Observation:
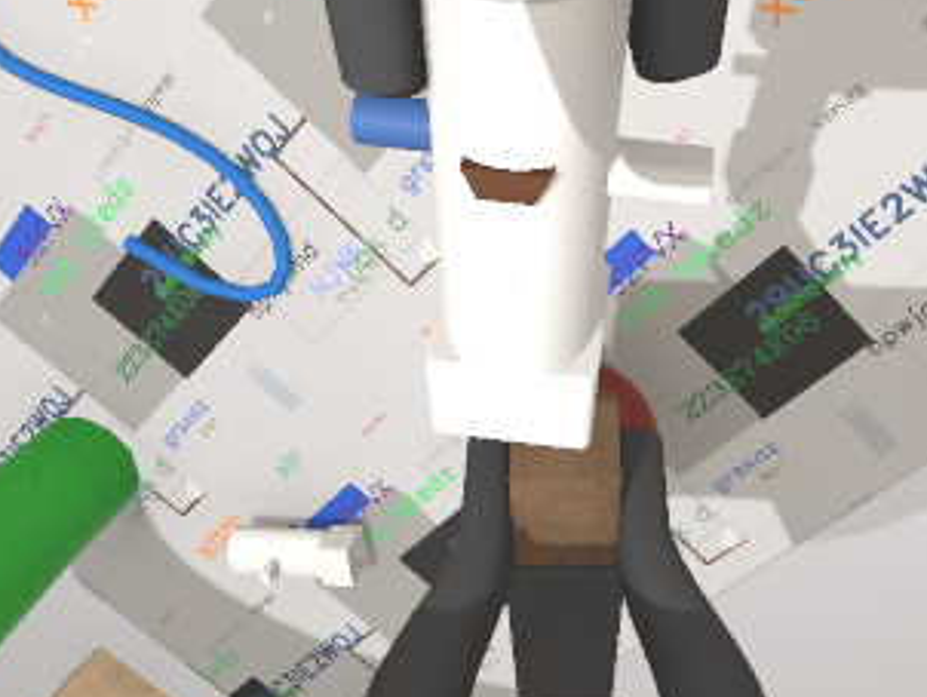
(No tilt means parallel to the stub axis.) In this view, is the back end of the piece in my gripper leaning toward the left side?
No

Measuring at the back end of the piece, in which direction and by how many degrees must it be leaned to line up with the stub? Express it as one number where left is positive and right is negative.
+3°

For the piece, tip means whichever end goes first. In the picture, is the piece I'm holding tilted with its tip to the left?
Yes

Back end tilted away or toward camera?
away

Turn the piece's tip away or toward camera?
away

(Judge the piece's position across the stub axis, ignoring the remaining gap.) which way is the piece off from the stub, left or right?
left

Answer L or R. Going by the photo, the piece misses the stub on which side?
L

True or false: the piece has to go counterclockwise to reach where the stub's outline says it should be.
True.

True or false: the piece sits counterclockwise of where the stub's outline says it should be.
False.

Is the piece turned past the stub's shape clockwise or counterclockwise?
clockwise

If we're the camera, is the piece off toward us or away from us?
away from us

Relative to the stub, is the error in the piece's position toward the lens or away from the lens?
Away from the lens
